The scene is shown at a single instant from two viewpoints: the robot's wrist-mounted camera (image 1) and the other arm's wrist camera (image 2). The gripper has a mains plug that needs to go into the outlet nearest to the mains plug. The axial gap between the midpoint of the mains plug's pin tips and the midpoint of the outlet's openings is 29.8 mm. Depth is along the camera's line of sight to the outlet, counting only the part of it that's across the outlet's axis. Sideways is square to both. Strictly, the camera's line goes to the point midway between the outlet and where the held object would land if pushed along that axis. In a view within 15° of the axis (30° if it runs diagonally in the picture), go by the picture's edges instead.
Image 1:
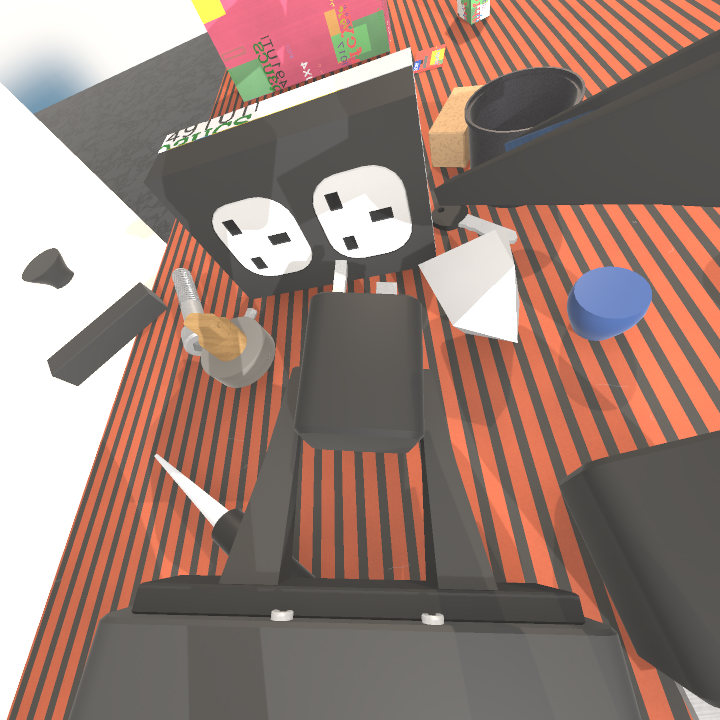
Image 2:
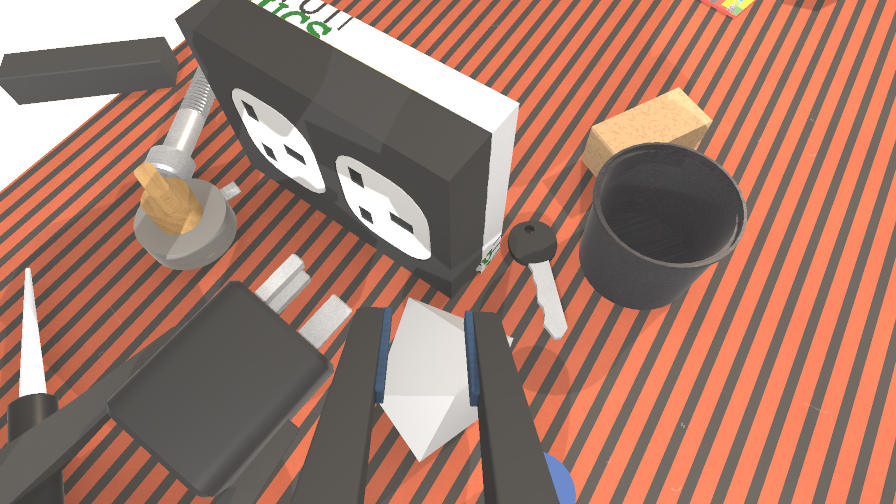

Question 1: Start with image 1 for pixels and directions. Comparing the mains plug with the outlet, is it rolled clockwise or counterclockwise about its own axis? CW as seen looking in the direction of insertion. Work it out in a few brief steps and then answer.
Across its leading end, its midline runs from (338, 282) to (396, 284)
Matched to the outlet, that would run from (340, 287) to (396, 279)
So it's rolled about 16° clockwise
Final answer: Clockwise
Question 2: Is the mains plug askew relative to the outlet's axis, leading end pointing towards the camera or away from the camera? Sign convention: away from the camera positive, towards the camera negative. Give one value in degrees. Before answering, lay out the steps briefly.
If it were straight, the mains plug would be seen about 49° from end-on
It's seen about 55° from end-on
Its rear end leans 55 - 49 = 6° away from the camera, so its leading end points towards the camera
Final answer: -6
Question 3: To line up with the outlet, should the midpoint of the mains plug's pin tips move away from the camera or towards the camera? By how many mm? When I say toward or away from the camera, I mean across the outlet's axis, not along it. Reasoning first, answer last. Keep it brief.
Image 1: leading end at (367, 283), outlet at (364, 218)
Image 2: leading end at (326, 287), outlet at (383, 211)
Let g be the gap along the axis, d the offset away from image 1's camera, and s the offset to the right in image 1
s ≈ 1.8 mm
In image 1 it looks 23.6 mm out along the axis: 0.63 g + 0.78 d - 0.01 s = 23.6
In image 2 it looks 29.9 mm out along the axis: 0.93 g + 0.35 d - 0.06 s = 29.9
Solving: g = 30.0 mm, d = 6.1 mm
Final answer: 6.1 mm towards
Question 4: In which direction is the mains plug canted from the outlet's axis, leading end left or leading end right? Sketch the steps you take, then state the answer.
Leading end at (367, 283)
50 mm back along its center line: (361, 406)
If it were straight, that would be at (366, 402)
The difference has a component of 5.1 px left
At about 3.01 px/mm, that's 5.1 / 3.01 = 1.7 mm
Its rear end leans asin(1.7 / 50) = 2° that way, so its leading end points right
Final answer: Right
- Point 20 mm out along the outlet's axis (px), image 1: (363, 253)
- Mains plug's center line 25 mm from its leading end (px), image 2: (268, 347)
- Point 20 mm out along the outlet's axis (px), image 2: (342, 255)
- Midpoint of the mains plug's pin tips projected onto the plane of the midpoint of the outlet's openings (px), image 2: (385, 222)
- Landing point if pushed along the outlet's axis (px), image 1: (368, 231)
